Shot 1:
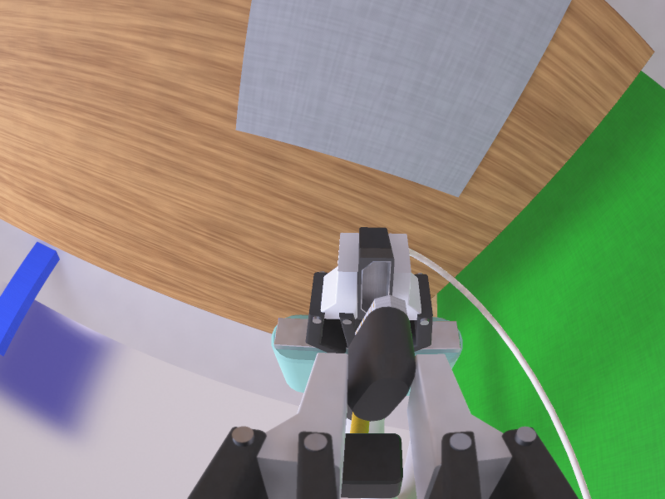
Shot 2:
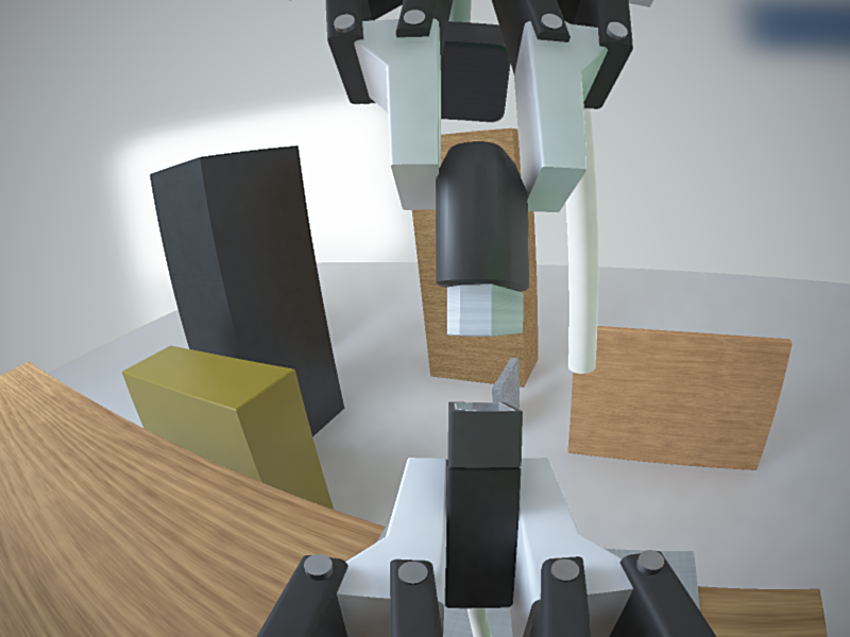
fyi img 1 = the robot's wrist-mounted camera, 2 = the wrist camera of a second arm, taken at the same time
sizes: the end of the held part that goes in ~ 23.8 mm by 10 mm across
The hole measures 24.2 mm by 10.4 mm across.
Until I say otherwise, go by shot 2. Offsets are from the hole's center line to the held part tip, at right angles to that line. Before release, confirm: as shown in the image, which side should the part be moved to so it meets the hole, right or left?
Left
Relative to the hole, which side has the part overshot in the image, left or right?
Right
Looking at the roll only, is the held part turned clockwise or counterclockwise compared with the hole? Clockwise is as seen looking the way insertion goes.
Clockwise
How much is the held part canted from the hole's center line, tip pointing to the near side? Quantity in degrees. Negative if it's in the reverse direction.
-6.8
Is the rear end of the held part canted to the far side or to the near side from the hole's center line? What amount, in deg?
Near side, 6.8°
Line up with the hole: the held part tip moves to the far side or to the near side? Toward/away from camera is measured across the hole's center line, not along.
Far side
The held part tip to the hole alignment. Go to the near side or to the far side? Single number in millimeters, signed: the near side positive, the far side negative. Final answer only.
-4.4
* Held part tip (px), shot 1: [377, 320]
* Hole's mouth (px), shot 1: [375, 290]
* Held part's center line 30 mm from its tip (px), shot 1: [379, 382]
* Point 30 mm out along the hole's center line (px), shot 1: [378, 332]
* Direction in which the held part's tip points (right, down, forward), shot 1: [0.08, -0.46, 0.89]
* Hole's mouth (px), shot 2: [481, 406]
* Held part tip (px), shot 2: [485, 334]
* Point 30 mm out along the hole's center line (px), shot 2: [481, 267]
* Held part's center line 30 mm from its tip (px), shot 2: [484, 190]
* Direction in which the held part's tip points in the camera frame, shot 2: [-0.01, 1.00, 0.00]
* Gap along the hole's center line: 15.0 mm
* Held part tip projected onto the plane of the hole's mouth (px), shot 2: [484, 407]
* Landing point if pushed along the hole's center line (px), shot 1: [376, 300]
